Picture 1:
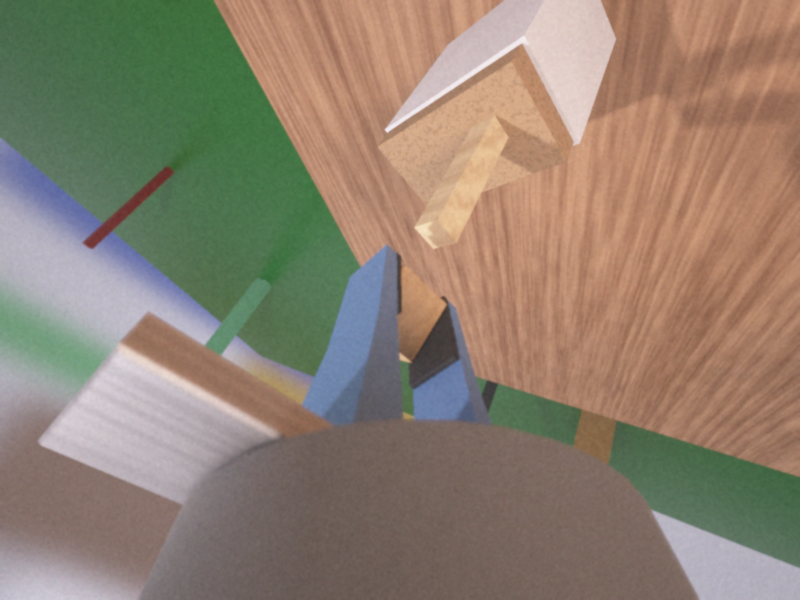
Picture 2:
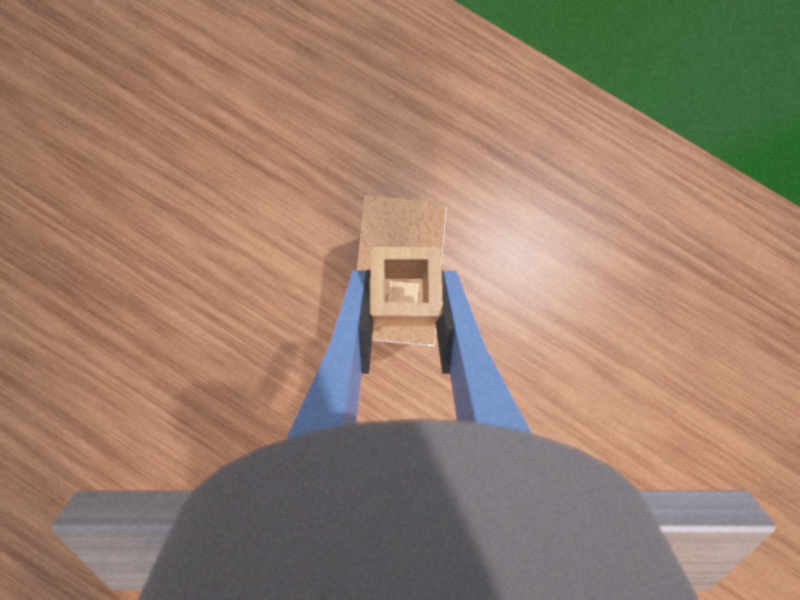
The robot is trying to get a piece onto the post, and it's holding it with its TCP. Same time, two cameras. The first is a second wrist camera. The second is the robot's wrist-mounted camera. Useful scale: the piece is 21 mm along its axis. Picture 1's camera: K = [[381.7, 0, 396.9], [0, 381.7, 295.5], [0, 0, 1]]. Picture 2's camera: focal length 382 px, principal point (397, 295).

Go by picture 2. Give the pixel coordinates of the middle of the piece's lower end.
(403, 297)
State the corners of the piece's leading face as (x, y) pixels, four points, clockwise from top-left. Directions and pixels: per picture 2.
(374, 268), (432, 268), (433, 326), (373, 326)
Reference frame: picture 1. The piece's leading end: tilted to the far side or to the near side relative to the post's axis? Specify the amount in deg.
near side, 8°
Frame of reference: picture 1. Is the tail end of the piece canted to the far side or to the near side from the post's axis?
far side
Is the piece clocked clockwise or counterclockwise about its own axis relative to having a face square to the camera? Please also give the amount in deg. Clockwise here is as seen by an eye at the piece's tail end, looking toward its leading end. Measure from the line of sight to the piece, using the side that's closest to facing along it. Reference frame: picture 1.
clockwise, 25°
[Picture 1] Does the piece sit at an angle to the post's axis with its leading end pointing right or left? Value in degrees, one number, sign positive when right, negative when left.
5
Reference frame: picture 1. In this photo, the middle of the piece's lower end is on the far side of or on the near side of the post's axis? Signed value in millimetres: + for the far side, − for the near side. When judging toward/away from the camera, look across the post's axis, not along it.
-1.1
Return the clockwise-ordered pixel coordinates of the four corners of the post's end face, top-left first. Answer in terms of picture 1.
(414, 227), (437, 219), (456, 242), (433, 248)
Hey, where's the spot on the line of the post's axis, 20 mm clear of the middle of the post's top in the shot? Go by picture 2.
(404, 293)
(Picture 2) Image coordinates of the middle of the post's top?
(403, 296)
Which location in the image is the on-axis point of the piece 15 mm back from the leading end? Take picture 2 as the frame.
(405, 286)
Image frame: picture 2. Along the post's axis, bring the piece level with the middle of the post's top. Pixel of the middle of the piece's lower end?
(402, 300)
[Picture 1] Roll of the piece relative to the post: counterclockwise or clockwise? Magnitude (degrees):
counterclockwise, 5°
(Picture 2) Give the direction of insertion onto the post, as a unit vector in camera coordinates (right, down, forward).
[0.00, 0.05, 1.00]
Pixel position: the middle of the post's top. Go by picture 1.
(435, 235)
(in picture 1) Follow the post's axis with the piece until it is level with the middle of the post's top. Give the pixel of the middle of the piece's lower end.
(437, 234)
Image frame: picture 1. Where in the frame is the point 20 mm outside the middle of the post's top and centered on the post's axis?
(411, 278)
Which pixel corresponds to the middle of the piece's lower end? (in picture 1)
(410, 286)
